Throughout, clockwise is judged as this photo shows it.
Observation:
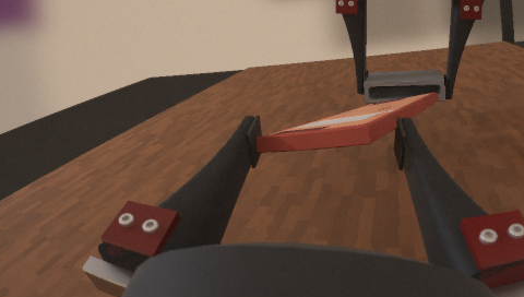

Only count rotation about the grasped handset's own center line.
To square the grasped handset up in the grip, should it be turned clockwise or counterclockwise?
clockwise
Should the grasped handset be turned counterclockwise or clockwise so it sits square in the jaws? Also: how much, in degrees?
clockwise, 12°
